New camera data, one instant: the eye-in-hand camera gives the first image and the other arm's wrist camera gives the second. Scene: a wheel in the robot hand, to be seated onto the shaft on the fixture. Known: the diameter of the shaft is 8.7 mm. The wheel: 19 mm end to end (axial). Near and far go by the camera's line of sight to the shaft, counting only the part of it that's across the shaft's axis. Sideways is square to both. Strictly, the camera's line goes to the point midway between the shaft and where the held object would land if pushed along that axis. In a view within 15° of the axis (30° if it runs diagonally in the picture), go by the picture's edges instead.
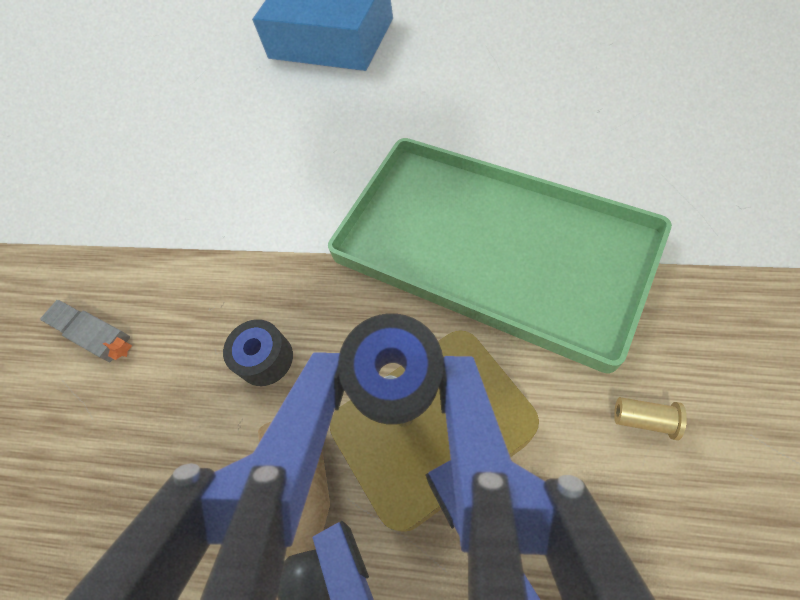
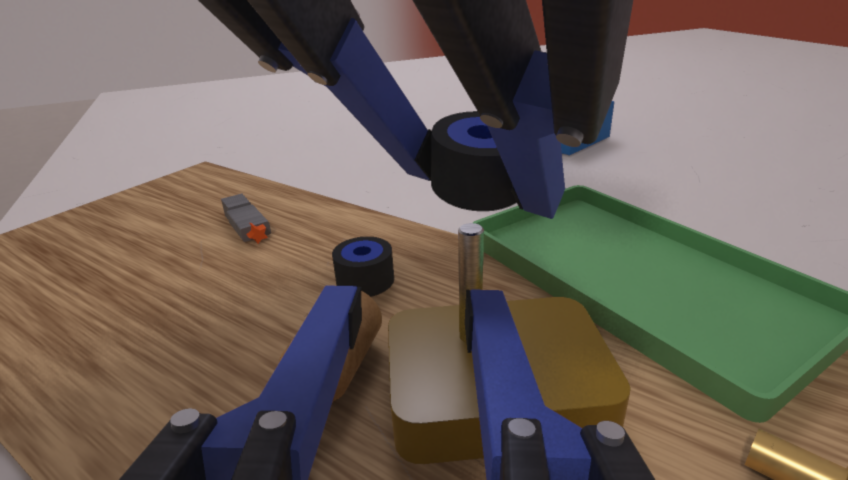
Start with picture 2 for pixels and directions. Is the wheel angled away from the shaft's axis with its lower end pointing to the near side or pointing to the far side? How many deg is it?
Far side, 8 degrees
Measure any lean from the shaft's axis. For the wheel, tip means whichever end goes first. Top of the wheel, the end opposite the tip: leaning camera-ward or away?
Camera-ward
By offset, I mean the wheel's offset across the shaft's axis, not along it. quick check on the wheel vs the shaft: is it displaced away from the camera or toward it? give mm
toward the camera, 3.2 mm
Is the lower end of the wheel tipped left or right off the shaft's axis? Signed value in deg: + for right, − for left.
-3
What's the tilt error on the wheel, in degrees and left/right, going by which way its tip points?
3° left
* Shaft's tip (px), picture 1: x=389, y=386
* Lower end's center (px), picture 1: x=392, y=377
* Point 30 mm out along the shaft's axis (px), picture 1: x=375, y=357
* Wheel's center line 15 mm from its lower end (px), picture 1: x=391, y=366
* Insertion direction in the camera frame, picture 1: [0.11, 0.44, 0.89]
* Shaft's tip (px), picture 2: x=470, y=228
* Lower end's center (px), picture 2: x=478, y=186
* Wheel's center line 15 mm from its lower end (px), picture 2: x=481, y=143
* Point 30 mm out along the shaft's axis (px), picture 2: x=471, y=142
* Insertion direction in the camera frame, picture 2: [0.04, 0.87, 0.48]
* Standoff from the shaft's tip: 16.7 mm
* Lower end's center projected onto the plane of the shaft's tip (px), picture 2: x=478, y=232
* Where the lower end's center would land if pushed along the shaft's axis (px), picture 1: x=399, y=391
